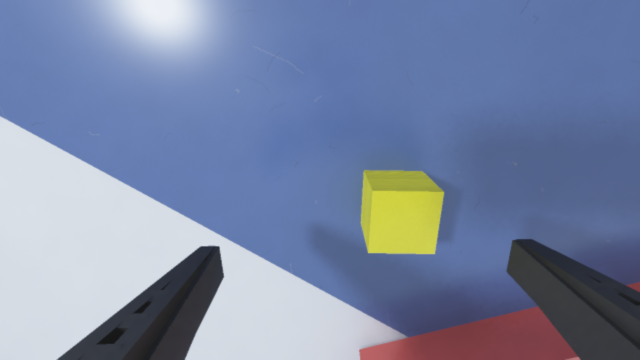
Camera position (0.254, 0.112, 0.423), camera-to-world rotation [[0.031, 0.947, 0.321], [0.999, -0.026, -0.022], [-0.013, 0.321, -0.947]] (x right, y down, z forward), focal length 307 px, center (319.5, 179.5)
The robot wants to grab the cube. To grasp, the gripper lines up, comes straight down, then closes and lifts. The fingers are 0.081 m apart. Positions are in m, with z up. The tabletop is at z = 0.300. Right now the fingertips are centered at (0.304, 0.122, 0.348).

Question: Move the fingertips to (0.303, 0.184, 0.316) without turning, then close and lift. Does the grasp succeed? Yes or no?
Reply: No
